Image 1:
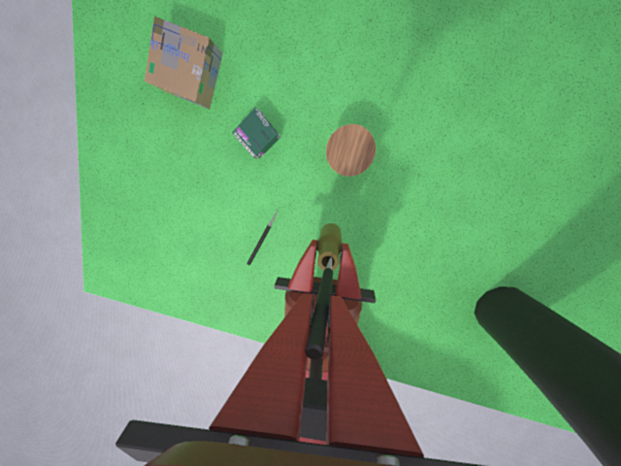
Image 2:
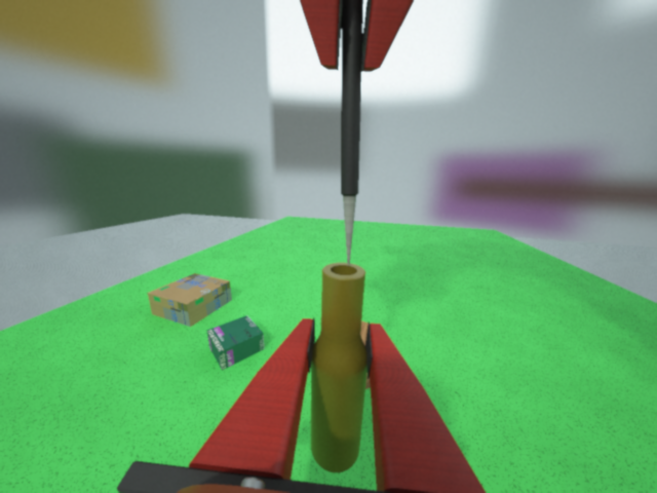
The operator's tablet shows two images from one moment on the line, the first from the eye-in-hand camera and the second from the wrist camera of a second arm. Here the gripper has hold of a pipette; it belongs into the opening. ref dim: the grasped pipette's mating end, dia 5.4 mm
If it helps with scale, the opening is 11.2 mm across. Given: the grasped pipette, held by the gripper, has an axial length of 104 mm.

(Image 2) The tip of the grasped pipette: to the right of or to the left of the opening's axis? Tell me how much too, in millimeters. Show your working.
Tip at (348, 263), opening at (343, 269)
Gap along the axis ≈ 1.1 mm
Pushed straight in, it lands at (348, 266)
Its miss has a component of 4.4 px right
Scale that way ≈ 2.37 px/mm
Offset = 4.4 / 2.37 = 1.9 mm
=> right, 1.9 mm
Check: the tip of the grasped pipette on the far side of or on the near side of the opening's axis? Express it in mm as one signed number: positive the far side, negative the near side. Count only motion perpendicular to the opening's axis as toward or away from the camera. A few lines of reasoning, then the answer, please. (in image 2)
Image 2: tip at (348, 263), opening at (343, 269)
Image 1: tip at (330, 258), opening at (328, 261)
Let g be the gap along the axis, d the offset away from image 2's camera, and s the offset to the right in image 2
s ≈ 1.9 mm
In image 2 it looks 2.7 mm out along the axis: 0.92 g + 0.38 d = 2.7
In image 1 it looks -3.4 mm out along the axis: 0.36 g - 0.93 d + 0.03 s = -3.4
Solving: g = 1.2 mm, d = 4.2 mm
=> 4.2
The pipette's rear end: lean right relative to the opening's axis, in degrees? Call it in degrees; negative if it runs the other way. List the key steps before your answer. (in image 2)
Tip at (348, 263)
50 mm back along its center line: (350, 136)
If it were straight, that would be at (355, 136)
The difference has a component of 5.2 px left
At about 2.73 px/mm, that's 5.2 / 2.73 = 1.9 mm
Its rear end leans asin(1.9 / 50) = 2° that way, so its tip points right
=> -2
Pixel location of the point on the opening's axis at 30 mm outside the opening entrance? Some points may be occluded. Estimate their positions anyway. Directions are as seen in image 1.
(326, 277)
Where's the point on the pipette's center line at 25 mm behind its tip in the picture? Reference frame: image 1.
(328, 269)
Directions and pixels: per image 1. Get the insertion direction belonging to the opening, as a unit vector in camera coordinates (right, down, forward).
[0.11, -0.24, 0.97]
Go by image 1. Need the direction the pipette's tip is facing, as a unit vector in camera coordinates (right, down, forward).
[0.15, -0.23, 0.96]
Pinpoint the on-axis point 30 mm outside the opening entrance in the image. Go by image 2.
(347, 196)
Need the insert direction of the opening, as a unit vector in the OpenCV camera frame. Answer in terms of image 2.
[-0.03, 0.96, 0.29]
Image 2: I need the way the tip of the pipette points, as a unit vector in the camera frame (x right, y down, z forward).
[0.01, 0.96, 0.29]
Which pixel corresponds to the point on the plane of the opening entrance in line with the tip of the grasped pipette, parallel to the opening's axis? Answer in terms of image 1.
(330, 257)
